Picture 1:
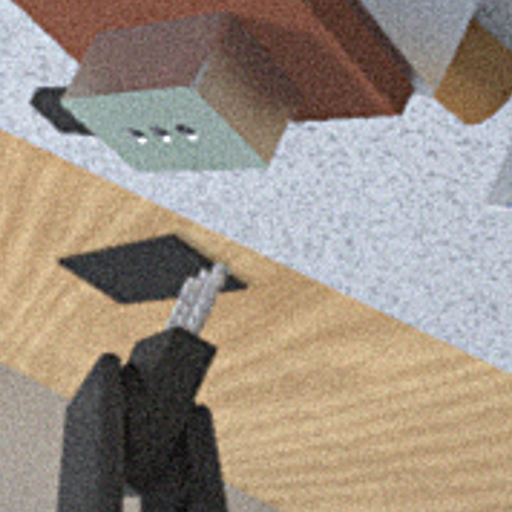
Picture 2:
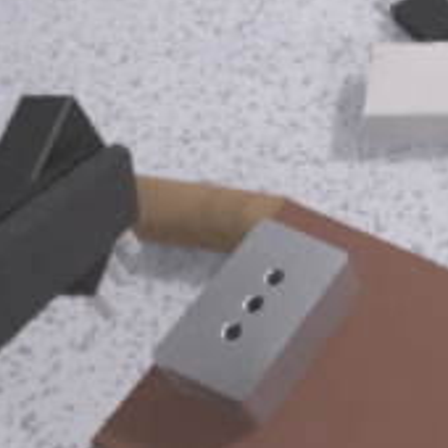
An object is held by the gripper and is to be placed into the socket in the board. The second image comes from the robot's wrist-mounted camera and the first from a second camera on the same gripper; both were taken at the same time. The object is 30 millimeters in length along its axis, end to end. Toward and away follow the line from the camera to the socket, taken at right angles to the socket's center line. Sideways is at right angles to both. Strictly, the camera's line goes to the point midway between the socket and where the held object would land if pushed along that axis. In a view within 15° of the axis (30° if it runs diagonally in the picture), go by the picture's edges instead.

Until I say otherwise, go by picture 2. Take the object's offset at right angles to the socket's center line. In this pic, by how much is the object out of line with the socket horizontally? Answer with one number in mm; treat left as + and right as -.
+12.8 mm
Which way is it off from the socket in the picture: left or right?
Left
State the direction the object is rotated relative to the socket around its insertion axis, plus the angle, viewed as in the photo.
counterclockwise, 25°
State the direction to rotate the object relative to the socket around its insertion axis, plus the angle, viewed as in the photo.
clockwise, 25°
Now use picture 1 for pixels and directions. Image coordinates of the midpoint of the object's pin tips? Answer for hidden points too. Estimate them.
[208, 274]
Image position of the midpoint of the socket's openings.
[160, 133]
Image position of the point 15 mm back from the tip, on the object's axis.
[159, 378]
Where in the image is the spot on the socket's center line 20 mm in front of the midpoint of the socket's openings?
[93, 264]
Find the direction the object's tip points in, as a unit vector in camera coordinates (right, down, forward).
[0.42, -0.89, 0.16]
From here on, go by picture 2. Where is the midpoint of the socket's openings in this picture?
[253, 303]
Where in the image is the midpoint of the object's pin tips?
[122, 280]
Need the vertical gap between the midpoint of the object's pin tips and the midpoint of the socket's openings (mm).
14.7
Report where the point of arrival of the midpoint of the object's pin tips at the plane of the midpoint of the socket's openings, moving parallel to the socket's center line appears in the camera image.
[158, 328]
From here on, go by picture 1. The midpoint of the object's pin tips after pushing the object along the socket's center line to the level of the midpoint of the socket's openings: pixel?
[256, 177]
